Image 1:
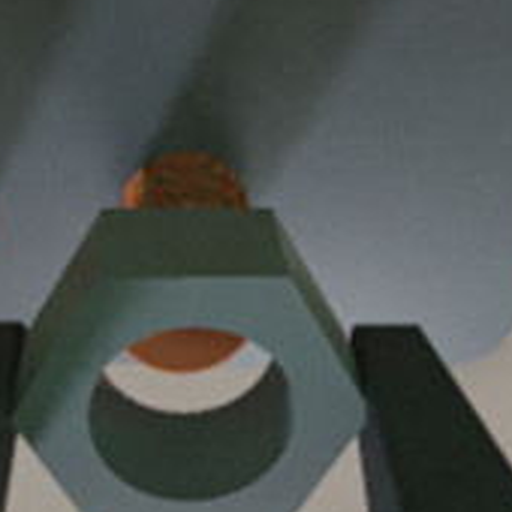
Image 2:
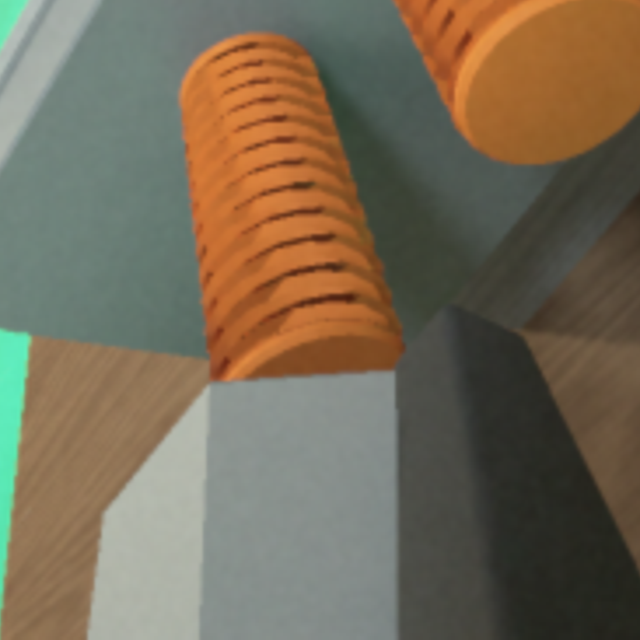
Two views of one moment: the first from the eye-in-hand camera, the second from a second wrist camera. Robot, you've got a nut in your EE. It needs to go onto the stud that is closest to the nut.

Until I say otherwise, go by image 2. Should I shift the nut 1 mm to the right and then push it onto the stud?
No. Tilt the nut's back end 8.6° to the right and 3.0° away from the viewer, pivoting on its leading end. Then make that move, and slide it straight on.
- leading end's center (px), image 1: (185, 334)
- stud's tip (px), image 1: (181, 302)
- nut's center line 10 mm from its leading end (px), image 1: (190, 393)
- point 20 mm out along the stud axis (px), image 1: (177, 386)
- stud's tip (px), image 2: (316, 398)
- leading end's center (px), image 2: (320, 491)
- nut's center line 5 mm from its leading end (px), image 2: (326, 583)
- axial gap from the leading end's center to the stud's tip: 6 mm
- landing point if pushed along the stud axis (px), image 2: (302, 401)
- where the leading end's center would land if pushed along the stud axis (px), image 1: (186, 312)
